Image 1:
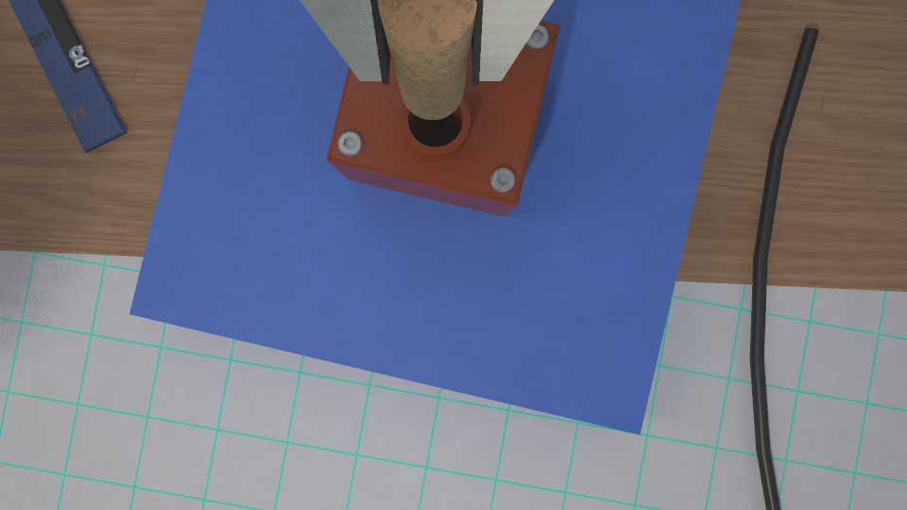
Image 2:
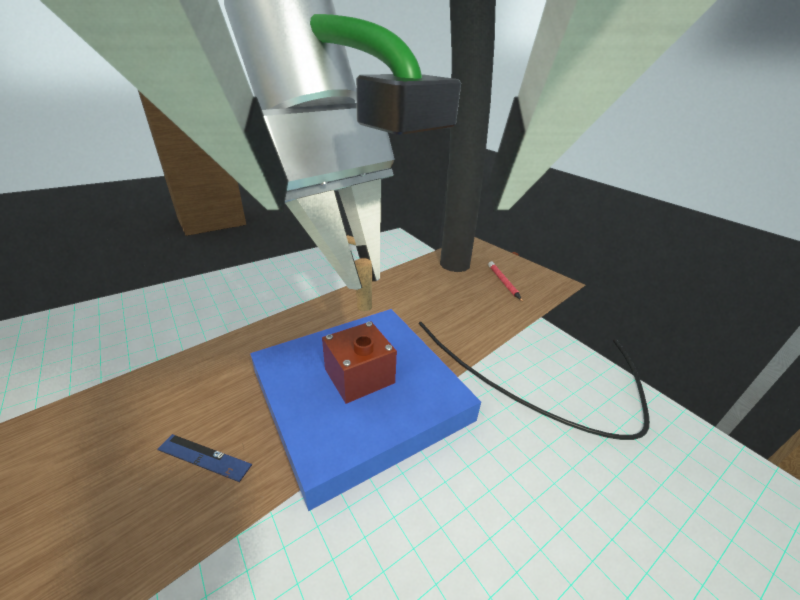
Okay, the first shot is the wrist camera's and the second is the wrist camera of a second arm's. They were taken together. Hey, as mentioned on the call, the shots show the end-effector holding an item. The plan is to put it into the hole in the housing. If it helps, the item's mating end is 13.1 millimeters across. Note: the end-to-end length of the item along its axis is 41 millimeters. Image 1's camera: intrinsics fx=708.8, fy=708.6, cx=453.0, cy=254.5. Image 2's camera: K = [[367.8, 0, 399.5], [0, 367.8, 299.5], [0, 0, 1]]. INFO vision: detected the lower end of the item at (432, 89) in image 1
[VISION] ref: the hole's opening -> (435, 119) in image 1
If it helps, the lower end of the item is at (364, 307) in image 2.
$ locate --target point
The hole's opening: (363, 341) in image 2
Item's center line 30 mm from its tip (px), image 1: (429, 30)
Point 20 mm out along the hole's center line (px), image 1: (433, 101)
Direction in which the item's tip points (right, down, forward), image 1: [-0.01, 0.07, 1.00]
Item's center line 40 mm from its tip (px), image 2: (362, 263)
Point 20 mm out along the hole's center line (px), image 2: (363, 323)
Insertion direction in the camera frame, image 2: [-0.04, 0.82, 0.56]
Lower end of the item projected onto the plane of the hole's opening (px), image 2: (365, 342)
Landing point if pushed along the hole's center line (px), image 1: (435, 127)
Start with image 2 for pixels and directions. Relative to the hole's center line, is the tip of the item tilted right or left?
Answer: Right
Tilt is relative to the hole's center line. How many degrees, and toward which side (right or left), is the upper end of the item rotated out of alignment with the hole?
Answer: 1.6° to the left
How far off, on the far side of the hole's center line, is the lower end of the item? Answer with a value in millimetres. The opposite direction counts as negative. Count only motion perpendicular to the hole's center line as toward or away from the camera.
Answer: -1.4
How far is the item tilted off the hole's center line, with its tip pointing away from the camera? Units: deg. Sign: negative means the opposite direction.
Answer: -2.6
